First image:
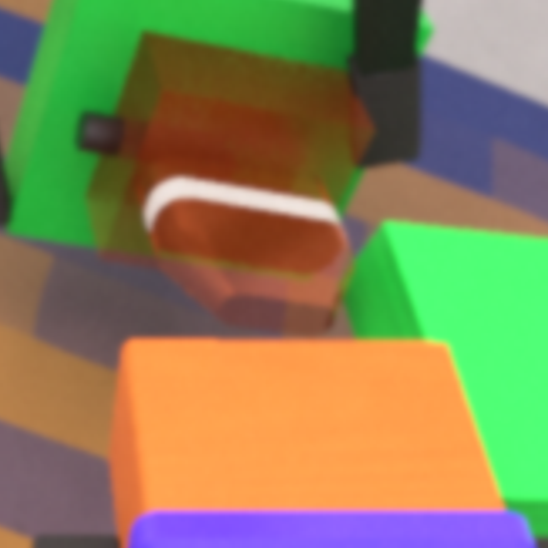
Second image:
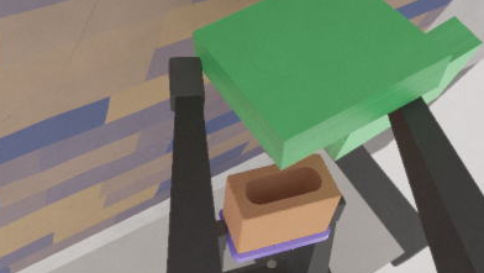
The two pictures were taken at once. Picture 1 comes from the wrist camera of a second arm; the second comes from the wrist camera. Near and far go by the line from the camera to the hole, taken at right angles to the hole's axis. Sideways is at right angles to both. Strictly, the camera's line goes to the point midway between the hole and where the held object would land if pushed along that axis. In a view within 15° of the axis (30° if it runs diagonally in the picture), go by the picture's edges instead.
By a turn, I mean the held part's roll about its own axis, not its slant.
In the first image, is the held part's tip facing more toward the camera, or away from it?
toward
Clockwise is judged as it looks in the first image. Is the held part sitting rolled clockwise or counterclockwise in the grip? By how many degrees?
26 deg clockwise
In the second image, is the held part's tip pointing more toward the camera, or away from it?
away
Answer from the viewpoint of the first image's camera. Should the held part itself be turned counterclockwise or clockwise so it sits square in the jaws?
counterclockwise
